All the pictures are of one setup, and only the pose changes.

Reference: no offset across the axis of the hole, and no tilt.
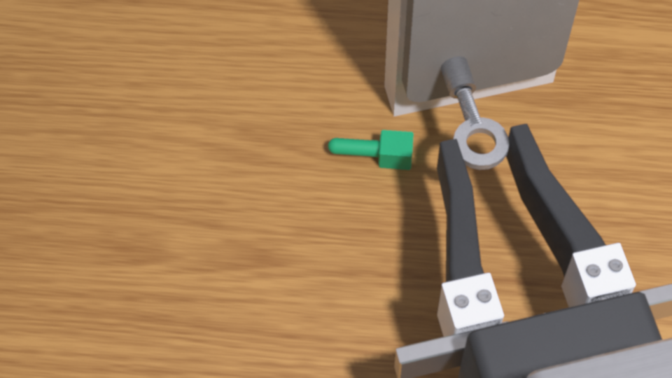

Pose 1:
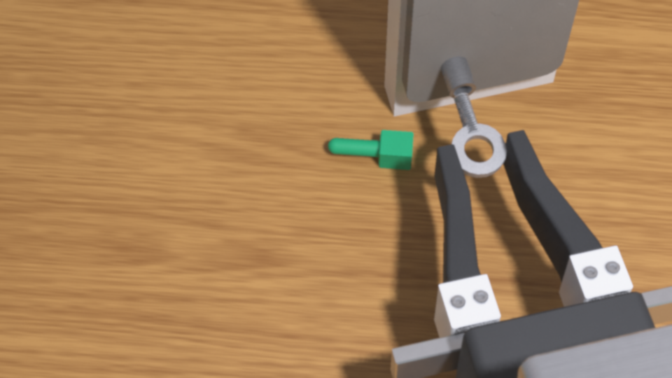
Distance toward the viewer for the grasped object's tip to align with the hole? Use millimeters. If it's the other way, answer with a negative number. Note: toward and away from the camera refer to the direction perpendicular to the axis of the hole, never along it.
-1.0

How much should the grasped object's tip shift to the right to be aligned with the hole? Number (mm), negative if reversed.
1.4
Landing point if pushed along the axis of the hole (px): [459, 91]

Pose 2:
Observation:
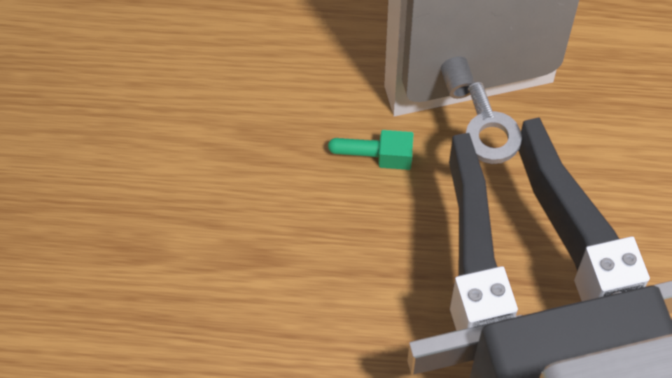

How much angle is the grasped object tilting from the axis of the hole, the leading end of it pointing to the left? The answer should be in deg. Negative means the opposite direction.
0

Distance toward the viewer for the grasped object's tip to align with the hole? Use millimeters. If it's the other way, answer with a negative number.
-0.5

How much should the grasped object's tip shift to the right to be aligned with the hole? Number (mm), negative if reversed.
-5.1
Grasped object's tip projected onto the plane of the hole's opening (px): [475, 86]
